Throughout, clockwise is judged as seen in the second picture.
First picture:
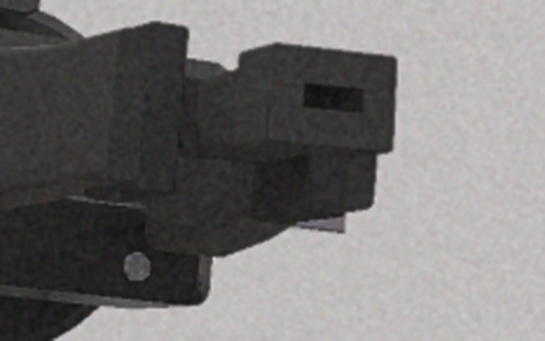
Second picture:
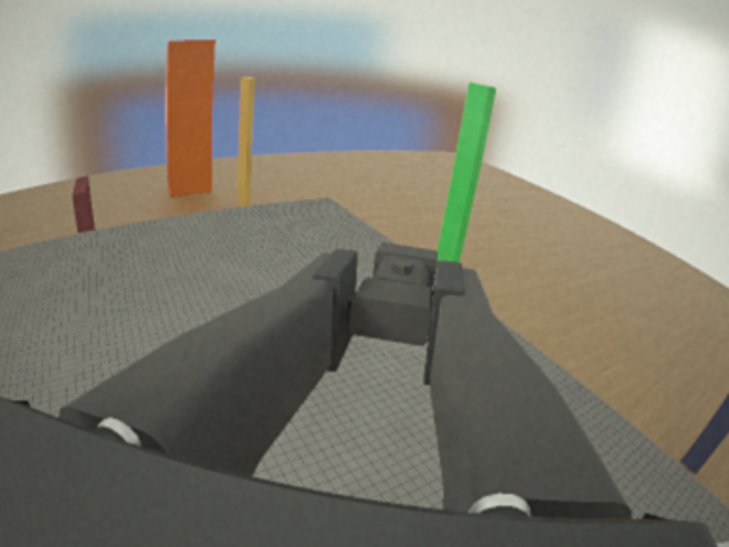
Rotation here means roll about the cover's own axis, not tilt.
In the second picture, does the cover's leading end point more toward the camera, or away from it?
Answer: away
